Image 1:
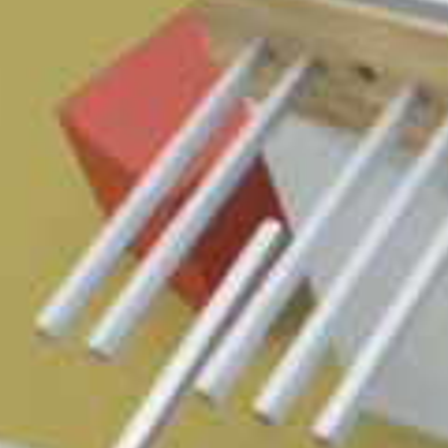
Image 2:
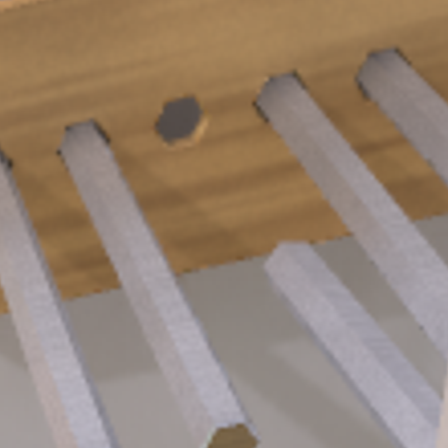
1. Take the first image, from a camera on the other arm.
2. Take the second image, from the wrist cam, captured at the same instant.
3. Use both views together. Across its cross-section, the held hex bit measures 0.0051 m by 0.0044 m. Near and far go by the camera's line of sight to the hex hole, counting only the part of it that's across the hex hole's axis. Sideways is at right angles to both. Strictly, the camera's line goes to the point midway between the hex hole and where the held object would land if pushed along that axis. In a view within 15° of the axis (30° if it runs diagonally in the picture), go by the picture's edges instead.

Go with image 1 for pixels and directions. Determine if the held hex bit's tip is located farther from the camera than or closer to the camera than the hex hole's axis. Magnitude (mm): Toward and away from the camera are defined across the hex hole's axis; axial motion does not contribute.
farther, 0.3 mm

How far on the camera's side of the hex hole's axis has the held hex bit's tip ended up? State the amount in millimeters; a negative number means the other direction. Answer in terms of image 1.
-0.3

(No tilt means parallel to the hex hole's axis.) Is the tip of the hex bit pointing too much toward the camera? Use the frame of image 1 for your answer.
No

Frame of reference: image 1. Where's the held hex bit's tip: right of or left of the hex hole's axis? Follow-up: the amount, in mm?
right, 3.5 mm

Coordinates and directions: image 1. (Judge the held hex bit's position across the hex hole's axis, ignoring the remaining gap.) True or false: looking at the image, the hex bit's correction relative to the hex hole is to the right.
False

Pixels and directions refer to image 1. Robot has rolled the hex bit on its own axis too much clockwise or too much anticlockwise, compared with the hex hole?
clockwise

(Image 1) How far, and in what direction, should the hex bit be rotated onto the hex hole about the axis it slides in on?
12 degrees counterclockwise

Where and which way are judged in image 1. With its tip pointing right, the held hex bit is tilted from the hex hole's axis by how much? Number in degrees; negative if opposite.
-1
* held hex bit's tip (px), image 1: (276, 229)
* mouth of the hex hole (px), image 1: (363, 76)
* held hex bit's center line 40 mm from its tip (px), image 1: (153, 416)
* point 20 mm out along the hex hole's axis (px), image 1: (304, 155)
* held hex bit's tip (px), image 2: (287, 263)
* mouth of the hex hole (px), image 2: (181, 122)
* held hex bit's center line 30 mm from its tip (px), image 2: (397, 398)
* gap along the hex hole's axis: 34.4 mm
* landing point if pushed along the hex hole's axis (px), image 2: (206, 137)
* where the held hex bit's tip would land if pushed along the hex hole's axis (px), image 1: (378, 88)

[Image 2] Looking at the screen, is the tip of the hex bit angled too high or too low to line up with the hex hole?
Too low

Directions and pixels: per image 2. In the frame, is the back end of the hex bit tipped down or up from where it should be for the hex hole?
up
